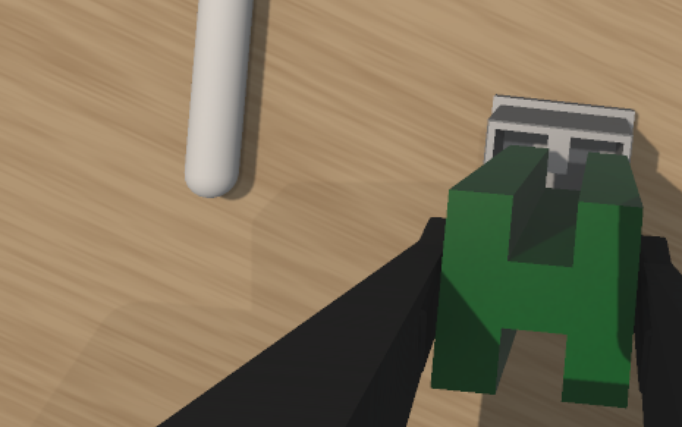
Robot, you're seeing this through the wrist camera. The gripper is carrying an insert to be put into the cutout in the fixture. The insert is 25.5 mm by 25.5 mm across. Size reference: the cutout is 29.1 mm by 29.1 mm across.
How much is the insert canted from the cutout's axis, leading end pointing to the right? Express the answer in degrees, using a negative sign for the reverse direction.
1
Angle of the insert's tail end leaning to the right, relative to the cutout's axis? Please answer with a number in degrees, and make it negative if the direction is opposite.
-1
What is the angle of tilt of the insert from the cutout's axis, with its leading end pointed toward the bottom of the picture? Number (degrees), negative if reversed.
5
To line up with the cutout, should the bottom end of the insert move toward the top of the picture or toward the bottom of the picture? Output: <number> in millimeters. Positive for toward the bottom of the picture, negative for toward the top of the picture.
-0.4
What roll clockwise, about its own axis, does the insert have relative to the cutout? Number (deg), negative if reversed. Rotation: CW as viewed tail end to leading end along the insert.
-1
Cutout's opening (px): (552, 199)
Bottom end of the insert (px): (563, 209)
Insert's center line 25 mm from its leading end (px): (557, 230)
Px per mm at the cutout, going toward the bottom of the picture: 4.4
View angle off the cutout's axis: 13°
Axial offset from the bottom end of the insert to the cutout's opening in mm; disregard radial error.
Unclear from nearly end-on: roughly 3 to 24 mm. A side view would help.
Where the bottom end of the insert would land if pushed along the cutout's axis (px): (564, 201)
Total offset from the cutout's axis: 2.6 mm
